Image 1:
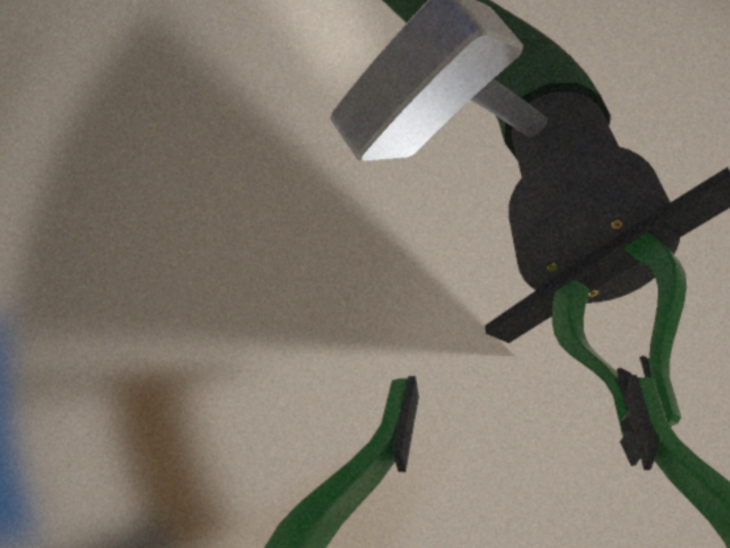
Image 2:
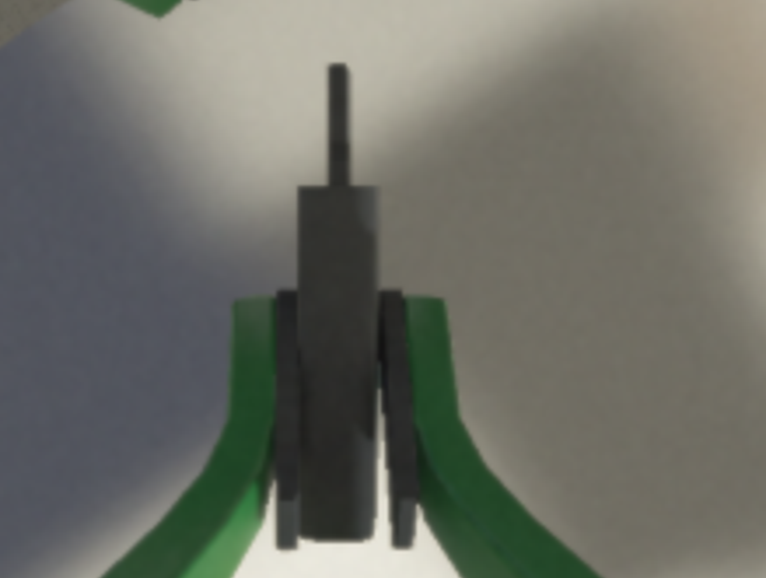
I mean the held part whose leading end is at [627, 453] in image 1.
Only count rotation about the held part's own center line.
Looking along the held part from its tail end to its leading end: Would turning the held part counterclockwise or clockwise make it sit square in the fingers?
Clockwise
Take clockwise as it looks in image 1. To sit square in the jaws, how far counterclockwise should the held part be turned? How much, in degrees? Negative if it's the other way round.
6
